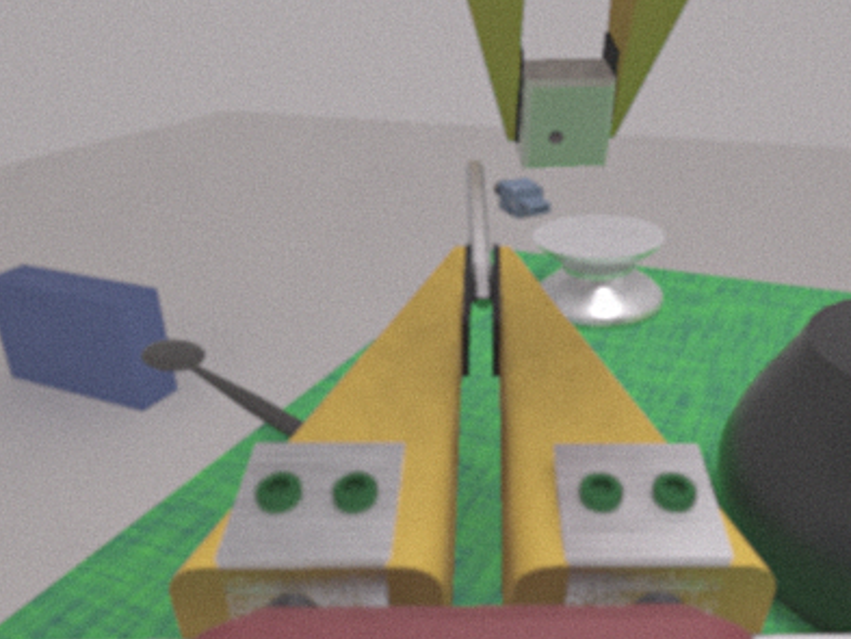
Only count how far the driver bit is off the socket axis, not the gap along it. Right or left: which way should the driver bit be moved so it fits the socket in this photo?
right
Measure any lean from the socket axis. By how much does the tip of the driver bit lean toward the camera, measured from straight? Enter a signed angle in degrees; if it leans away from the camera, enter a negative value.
13°
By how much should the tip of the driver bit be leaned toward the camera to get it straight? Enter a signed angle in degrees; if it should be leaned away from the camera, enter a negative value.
-13°
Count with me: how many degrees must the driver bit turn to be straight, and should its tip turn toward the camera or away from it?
13 degrees, away from the camera.
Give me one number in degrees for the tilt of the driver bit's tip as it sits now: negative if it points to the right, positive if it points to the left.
-7°
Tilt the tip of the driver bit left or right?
Left
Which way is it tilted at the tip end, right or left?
right
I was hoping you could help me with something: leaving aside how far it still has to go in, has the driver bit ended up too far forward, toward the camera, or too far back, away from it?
forward
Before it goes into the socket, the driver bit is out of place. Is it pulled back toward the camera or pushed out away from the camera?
Pulled back
